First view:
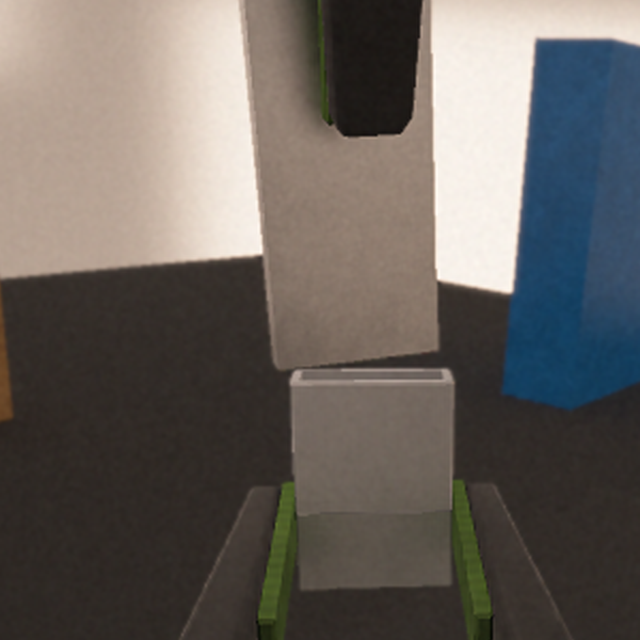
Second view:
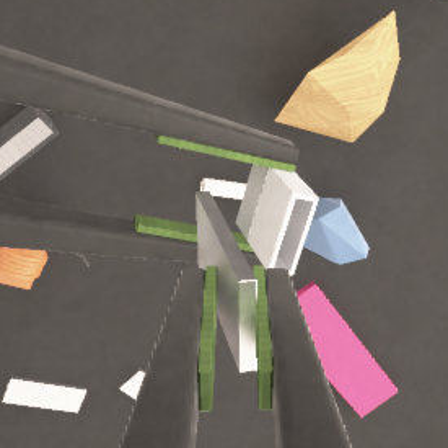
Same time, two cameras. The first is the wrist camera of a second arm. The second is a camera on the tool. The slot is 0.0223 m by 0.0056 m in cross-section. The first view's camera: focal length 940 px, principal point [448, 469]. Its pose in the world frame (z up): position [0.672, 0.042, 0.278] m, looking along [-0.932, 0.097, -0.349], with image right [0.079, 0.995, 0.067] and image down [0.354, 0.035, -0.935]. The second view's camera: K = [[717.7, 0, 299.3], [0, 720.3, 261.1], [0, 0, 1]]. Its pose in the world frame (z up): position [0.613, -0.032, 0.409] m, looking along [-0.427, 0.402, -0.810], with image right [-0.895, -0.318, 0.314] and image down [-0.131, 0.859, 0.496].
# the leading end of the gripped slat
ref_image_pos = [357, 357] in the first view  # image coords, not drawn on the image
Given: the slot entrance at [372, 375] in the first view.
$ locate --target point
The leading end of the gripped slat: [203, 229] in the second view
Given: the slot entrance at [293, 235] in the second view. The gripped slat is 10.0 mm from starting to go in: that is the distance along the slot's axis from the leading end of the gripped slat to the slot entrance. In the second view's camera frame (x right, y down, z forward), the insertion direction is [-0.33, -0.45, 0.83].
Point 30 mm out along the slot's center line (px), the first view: [369, 175]
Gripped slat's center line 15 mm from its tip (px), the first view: [349, 234]
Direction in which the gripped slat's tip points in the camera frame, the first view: [0.01, 0.91, 0.41]
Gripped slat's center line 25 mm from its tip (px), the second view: [222, 270]
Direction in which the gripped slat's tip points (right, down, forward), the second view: [-0.28, -0.41, 0.87]
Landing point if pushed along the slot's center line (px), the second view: [195, 213]
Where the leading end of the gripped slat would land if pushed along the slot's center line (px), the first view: [358, 434]
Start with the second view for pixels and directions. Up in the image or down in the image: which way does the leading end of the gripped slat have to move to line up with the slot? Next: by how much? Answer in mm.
11.2 mm down
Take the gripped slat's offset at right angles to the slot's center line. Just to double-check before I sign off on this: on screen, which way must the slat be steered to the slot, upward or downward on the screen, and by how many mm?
Downward, 11.2 mm
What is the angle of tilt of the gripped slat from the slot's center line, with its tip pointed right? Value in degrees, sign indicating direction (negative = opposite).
3
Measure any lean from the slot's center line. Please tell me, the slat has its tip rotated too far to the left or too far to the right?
Too far to the right.
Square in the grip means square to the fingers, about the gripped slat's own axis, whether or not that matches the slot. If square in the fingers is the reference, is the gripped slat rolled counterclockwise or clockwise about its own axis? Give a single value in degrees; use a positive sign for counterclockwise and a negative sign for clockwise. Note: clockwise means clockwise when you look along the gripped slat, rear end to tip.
1
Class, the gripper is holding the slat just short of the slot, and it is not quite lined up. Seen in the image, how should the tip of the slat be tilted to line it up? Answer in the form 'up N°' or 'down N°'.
up 3°
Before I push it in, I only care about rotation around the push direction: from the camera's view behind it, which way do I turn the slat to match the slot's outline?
Clockwise
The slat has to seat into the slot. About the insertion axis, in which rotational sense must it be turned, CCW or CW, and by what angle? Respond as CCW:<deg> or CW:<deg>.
CW:16
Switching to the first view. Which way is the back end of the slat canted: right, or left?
It's canted left.
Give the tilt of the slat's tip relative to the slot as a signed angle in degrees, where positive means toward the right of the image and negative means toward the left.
+2°
